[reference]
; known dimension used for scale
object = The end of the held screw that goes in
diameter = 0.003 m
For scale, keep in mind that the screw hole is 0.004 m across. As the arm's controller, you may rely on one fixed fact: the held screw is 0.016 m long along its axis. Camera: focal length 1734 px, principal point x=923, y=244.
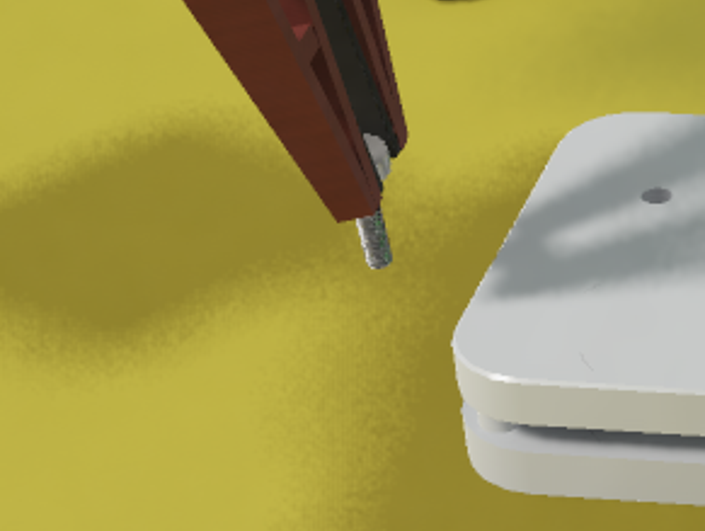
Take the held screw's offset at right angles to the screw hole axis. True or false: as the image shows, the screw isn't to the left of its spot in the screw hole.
False
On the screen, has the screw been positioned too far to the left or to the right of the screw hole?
It has been positioned too far to the left.
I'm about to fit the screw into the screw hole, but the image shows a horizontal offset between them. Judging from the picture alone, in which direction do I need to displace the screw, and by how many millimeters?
Right, 33 mm.
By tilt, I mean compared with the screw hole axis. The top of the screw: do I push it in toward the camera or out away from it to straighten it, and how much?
Out away from the camera, 12 degrees
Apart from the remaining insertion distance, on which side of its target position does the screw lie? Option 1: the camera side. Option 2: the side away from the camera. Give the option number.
1
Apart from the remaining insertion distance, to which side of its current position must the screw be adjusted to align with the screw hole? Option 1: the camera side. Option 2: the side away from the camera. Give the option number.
2
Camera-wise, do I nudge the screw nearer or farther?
farther
